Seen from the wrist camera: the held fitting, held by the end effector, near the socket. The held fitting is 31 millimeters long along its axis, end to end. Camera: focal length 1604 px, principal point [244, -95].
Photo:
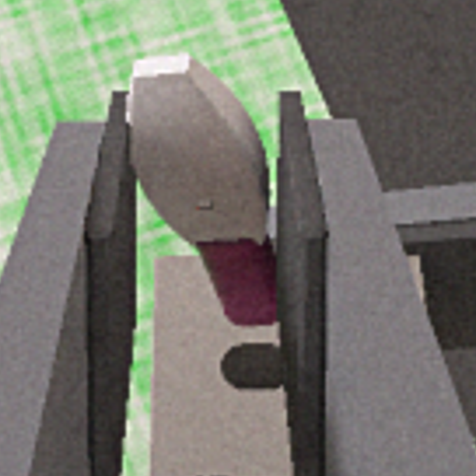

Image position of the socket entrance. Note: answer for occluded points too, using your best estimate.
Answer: [256, 366]

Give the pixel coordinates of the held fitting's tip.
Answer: [259, 306]

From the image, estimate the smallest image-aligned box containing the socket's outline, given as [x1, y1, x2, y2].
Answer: [220, 343, 292, 390]

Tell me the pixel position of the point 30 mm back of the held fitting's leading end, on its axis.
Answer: [164, 73]

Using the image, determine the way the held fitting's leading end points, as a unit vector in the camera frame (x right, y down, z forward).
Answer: [0.26, 0.77, 0.59]

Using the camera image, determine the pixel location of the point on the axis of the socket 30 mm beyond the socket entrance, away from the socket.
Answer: [264, 172]

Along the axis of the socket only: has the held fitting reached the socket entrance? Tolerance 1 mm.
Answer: No

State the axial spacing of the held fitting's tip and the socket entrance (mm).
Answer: 10 mm

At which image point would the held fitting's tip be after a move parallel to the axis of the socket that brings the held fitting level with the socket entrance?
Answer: [256, 364]

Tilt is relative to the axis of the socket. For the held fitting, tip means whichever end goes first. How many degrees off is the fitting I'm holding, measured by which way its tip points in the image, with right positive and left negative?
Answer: 16°

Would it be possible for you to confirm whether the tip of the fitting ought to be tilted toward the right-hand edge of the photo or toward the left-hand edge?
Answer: It ought to be tilted toward the left-hand edge.

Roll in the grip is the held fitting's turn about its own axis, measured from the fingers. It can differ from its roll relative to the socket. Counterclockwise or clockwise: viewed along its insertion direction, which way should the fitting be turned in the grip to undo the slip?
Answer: It should be turned counterclockwise in the grip.

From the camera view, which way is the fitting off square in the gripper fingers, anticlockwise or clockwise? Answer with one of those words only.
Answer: clockwise

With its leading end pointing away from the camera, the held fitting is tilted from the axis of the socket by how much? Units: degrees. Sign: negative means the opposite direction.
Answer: -5

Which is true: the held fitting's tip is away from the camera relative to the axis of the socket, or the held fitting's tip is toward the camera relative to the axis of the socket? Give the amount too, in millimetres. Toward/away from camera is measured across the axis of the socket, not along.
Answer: 0 mm

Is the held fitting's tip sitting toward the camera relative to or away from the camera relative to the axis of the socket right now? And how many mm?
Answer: 0 mm

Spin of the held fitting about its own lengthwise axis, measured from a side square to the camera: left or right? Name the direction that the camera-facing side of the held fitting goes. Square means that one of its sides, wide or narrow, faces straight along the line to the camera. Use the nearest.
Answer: Left

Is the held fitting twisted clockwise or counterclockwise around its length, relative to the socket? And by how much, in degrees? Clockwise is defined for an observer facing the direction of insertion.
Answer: Clockwise, 8 deg

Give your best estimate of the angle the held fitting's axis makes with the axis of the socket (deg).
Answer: 17 deg
